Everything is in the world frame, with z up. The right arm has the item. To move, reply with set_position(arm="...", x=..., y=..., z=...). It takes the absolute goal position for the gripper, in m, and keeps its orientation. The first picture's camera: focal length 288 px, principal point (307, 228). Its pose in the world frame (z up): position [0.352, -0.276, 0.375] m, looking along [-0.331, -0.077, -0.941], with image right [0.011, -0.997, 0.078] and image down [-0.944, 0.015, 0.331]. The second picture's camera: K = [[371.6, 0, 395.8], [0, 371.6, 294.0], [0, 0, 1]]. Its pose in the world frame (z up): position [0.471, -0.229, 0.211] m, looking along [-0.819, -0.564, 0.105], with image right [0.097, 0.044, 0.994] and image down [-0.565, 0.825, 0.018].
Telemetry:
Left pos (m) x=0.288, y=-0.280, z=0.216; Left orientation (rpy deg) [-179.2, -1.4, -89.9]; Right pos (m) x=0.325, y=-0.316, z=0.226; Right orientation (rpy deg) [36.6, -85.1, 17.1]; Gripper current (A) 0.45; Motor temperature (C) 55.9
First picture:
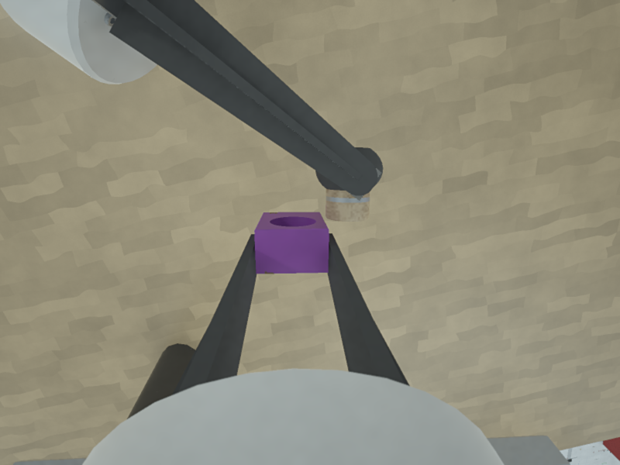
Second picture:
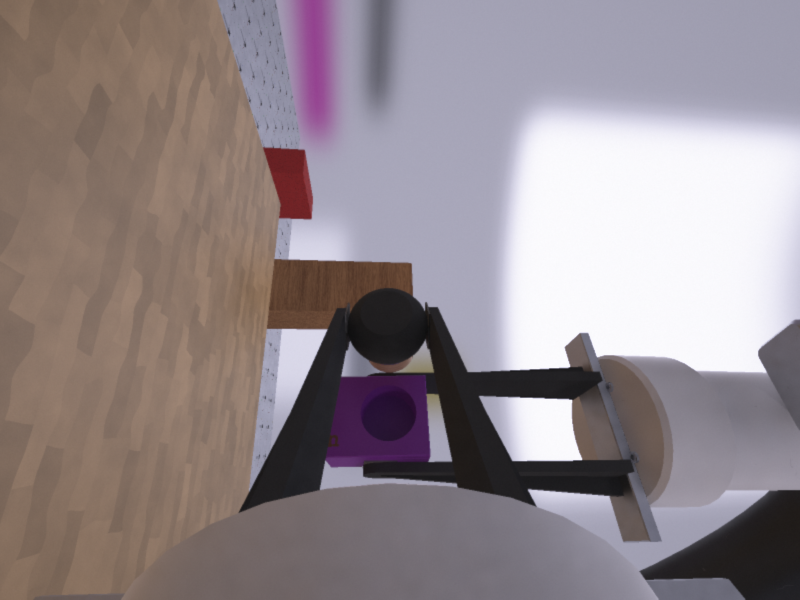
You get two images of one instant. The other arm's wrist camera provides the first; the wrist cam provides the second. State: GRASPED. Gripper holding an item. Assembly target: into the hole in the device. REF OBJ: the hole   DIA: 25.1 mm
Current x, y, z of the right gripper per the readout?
x=0.325, y=-0.316, z=0.226
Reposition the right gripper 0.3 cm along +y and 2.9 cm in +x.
set_position(arm="right", x=0.354, y=-0.313, z=0.226)
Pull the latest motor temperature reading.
55.9 C
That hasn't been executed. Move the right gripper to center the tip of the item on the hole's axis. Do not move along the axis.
set_position(arm="right", x=0.325, y=-0.287, z=0.224)
